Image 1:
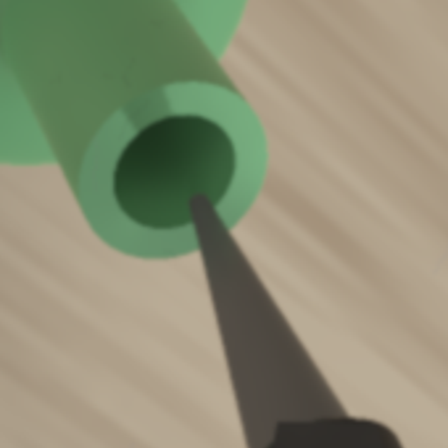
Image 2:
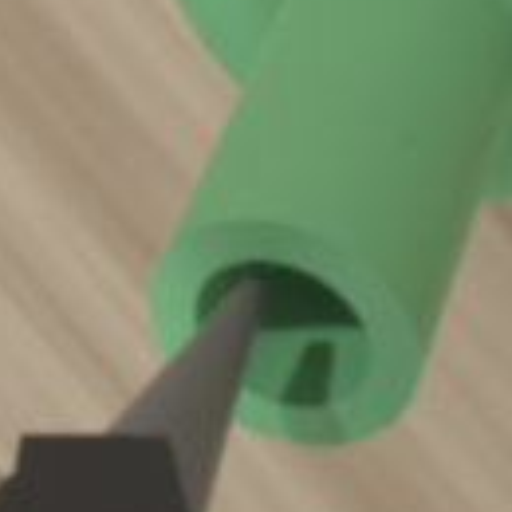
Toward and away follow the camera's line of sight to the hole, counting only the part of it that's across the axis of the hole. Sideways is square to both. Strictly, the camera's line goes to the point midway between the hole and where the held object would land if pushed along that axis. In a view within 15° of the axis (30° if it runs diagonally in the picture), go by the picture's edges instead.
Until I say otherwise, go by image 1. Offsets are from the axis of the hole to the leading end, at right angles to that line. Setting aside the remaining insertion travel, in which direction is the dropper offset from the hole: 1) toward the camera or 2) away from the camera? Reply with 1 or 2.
2
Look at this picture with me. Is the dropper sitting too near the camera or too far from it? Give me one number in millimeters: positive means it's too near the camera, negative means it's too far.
-3.0 mm
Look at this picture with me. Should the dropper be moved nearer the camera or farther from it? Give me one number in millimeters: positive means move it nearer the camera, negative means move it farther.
+3.0 mm
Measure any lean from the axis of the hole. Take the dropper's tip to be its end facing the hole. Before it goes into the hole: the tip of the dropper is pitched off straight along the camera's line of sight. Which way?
Toward the lens
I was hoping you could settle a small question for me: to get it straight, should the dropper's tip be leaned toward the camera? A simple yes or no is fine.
No
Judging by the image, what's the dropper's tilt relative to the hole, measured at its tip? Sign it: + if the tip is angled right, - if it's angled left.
6.1°
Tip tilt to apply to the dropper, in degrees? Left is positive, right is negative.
+6.1°
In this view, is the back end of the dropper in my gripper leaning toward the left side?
Yes
